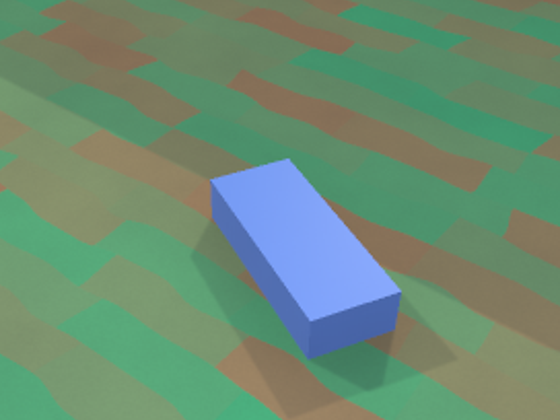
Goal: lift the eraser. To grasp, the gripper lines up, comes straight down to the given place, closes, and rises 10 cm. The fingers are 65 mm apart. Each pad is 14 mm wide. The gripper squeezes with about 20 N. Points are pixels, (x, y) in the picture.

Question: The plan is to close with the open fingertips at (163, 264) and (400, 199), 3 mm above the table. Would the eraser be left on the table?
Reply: No
